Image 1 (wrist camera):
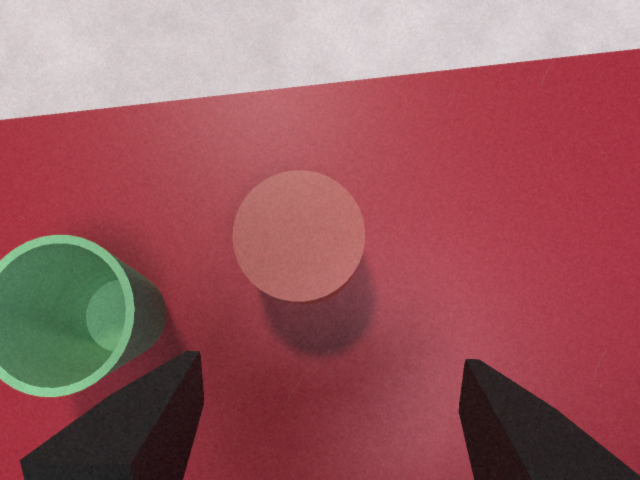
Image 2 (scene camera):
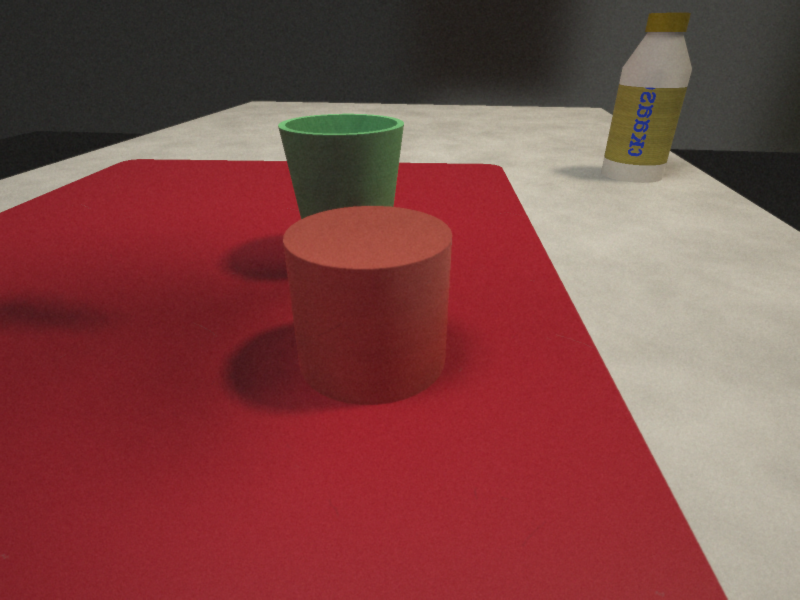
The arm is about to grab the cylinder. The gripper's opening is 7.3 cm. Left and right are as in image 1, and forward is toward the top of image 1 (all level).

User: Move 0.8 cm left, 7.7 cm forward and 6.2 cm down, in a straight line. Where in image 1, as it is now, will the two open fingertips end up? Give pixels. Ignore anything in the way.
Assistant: (224, 172) and (399, 175)

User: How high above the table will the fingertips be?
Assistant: 7.4 cm

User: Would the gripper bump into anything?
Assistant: No.

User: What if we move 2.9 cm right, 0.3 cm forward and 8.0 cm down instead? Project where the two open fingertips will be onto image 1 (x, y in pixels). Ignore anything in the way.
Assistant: (313, 349) and (485, 354)
